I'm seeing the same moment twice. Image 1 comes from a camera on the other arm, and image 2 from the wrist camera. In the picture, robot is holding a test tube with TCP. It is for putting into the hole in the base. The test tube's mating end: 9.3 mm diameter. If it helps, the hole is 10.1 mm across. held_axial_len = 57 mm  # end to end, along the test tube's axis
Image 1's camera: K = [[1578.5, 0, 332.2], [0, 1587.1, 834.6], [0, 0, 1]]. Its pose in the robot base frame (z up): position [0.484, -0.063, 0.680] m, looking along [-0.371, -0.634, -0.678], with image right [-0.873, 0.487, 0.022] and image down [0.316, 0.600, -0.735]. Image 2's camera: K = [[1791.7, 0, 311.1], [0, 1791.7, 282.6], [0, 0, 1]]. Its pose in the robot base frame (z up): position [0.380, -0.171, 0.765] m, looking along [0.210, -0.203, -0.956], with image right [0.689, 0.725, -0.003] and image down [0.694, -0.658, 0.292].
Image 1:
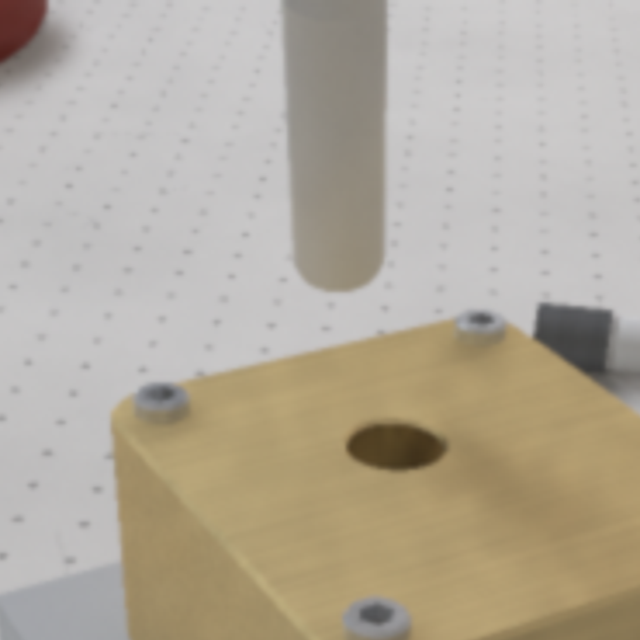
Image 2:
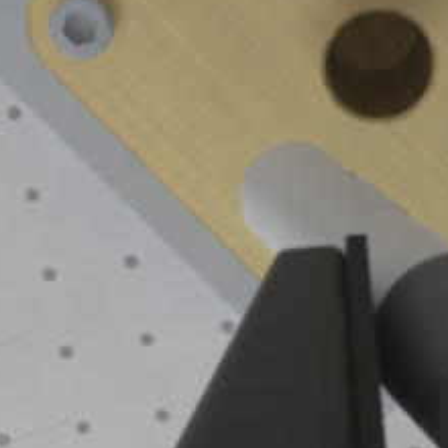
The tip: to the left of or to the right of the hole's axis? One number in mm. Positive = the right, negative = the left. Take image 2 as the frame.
-8.2
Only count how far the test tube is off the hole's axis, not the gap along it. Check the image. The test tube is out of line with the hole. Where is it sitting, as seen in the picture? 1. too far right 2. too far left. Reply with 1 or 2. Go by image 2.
2
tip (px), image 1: [338, 265]
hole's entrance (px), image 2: [379, 66]
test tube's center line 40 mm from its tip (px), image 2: [436, 321]
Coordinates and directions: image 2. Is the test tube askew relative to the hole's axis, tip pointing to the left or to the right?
left
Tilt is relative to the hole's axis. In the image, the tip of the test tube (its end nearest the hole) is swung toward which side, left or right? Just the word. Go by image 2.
left
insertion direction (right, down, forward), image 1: [-0.02, 0.73, 0.68]
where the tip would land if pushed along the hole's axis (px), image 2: [291, 154]
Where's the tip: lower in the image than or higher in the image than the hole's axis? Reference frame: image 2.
lower
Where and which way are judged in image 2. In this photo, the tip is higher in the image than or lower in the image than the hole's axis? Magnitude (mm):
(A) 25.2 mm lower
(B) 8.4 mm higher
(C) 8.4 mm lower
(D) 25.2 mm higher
C
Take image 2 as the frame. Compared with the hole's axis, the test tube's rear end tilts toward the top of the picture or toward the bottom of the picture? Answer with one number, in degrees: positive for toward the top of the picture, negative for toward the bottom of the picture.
+1
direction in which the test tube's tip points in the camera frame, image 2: [-0.25, -0.26, 0.93]
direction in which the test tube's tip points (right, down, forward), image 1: [0.02, 0.54, 0.84]
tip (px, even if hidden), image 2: [289, 191]
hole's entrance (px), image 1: [395, 443]
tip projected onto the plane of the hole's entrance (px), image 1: [335, 395]
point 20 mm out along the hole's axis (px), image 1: [405, 251]
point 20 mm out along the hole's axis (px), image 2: [388, 109]
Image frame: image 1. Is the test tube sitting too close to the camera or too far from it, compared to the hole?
Too far
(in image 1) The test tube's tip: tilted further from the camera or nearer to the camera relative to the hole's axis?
further
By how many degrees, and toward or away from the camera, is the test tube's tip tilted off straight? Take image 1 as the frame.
15 degrees, away from the camera.
